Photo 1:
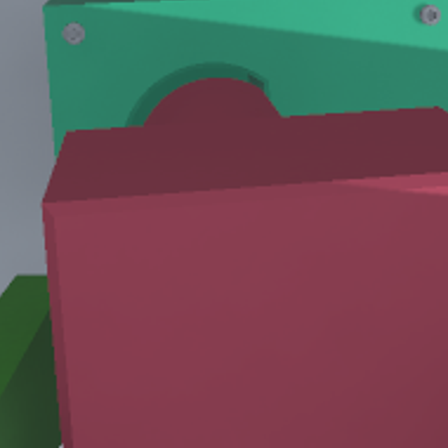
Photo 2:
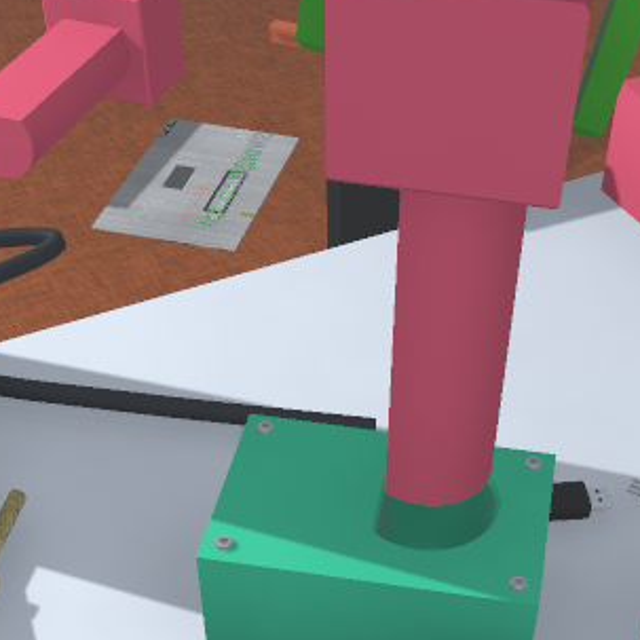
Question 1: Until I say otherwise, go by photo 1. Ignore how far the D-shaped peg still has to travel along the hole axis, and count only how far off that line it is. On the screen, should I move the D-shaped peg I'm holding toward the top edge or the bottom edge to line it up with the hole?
bottom
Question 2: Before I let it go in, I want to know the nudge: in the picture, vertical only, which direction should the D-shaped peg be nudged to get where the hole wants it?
Down
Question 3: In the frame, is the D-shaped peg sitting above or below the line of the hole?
Above
